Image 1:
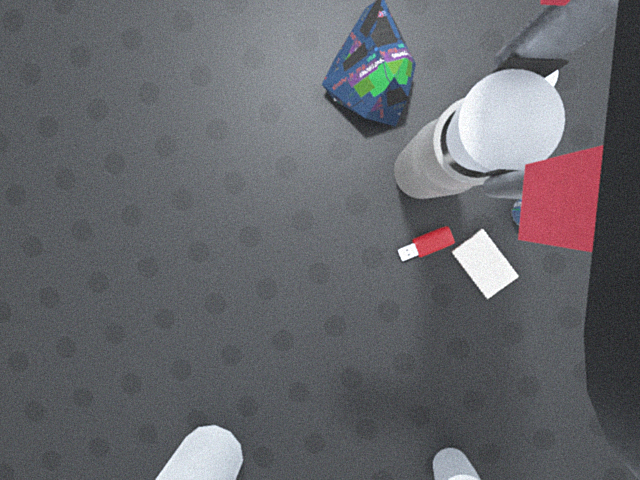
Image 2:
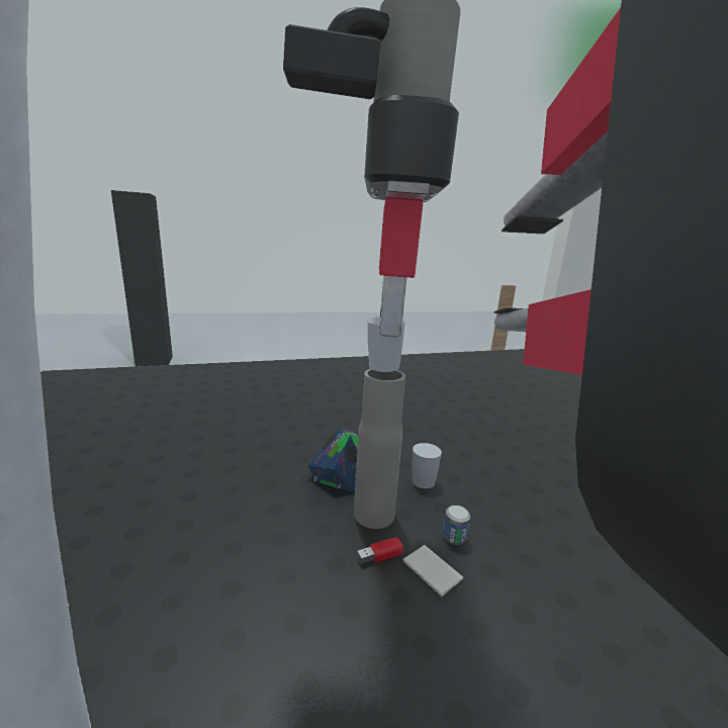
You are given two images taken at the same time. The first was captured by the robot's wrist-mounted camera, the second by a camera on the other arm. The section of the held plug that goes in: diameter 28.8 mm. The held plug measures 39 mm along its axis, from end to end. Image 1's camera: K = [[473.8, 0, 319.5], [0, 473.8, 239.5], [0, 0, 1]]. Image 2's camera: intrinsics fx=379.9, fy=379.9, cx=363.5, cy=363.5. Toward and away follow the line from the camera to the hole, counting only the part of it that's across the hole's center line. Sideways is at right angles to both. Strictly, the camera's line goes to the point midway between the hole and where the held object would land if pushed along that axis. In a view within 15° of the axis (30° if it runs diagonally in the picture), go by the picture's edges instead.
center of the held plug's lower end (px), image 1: (480, 137)
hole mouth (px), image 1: (478, 140)
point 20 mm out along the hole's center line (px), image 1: (493, 131)
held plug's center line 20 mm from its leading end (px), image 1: (494, 130)
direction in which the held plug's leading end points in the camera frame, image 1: [0.10, -0.10, 0.99]
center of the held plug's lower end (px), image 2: (384, 366)
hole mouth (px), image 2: (385, 374)
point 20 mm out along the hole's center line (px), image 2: (386, 351)
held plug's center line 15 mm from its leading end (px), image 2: (384, 349)
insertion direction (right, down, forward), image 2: [-0.06, 0.95, 0.31]
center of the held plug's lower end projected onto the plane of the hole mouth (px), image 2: (383, 374)
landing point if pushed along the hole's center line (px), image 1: (475, 139)
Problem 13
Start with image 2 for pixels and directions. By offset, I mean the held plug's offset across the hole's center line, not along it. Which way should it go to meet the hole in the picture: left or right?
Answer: Right
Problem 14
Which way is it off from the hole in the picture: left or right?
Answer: Left
